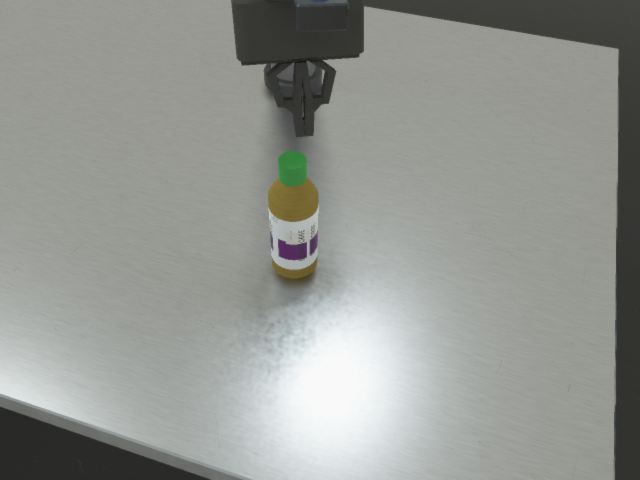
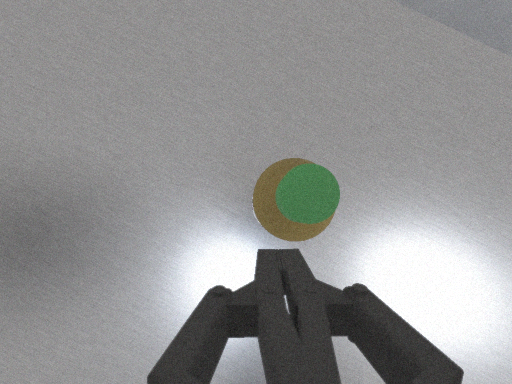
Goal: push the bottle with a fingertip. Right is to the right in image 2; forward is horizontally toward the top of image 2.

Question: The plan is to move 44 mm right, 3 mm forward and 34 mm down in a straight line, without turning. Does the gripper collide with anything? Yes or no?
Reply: No
